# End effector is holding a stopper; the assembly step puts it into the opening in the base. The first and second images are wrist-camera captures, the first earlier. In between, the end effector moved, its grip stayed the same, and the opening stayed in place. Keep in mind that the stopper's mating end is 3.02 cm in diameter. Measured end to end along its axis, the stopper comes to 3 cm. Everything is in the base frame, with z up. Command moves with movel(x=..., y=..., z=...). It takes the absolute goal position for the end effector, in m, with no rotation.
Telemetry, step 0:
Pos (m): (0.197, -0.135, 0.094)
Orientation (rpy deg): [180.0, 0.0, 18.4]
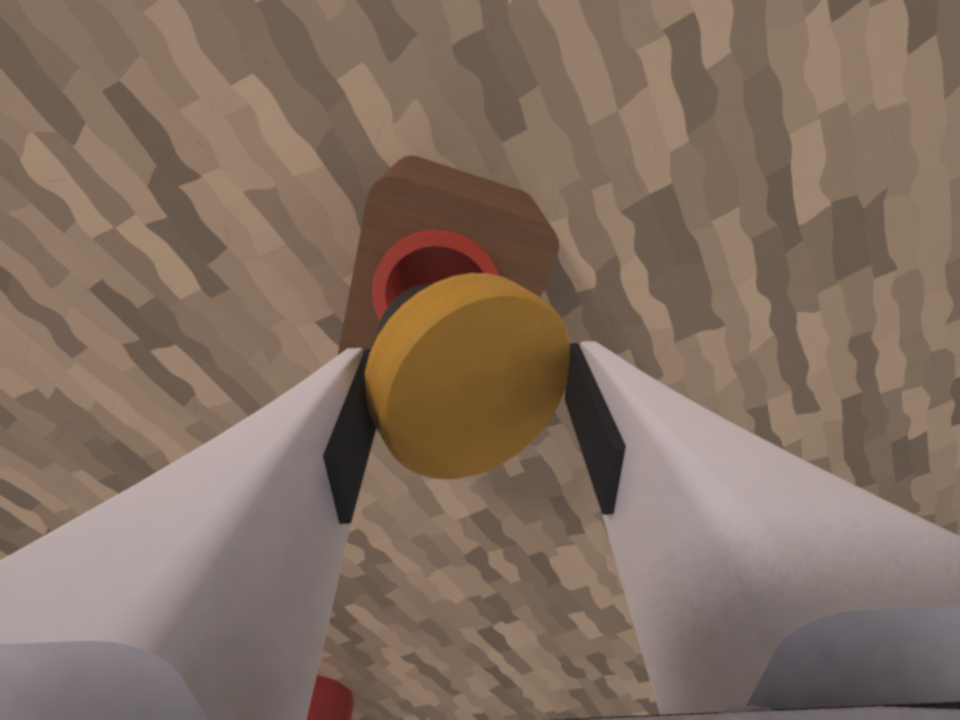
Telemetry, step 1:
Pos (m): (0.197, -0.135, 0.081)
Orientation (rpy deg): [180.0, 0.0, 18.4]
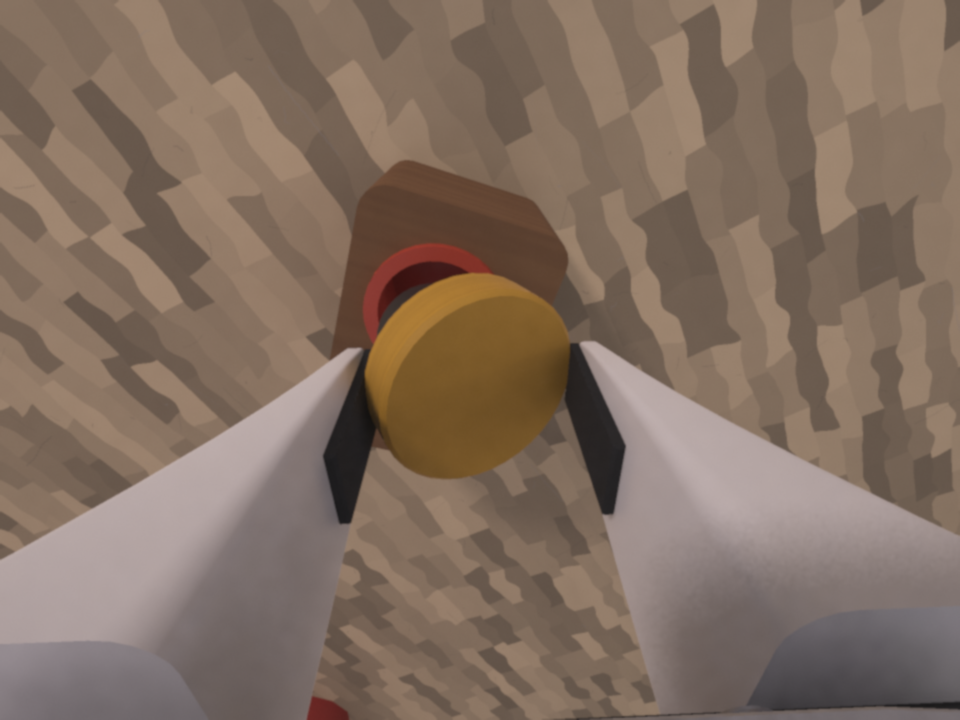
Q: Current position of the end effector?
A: (0.197, -0.135, 0.081)
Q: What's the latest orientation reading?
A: [180.0, 0.0, 18.4]
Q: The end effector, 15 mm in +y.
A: movel(x=0.197, y=-0.120, z=0.081)
